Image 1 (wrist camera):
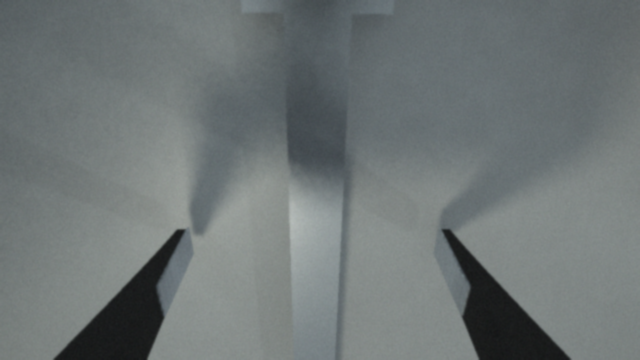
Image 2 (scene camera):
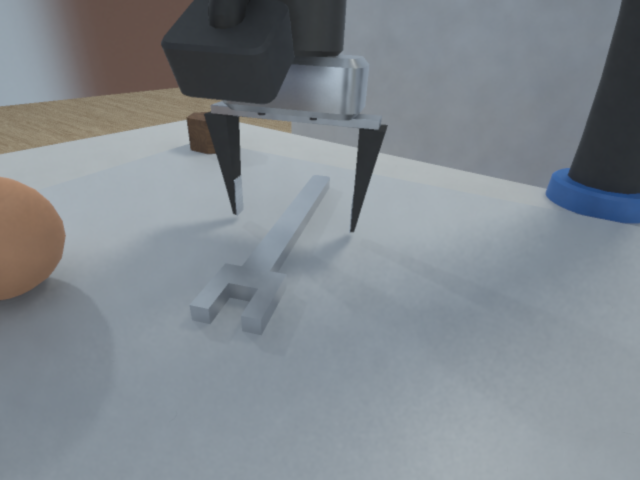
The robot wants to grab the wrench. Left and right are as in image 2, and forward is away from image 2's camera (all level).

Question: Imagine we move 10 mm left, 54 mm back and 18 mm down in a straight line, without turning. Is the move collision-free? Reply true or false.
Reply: false
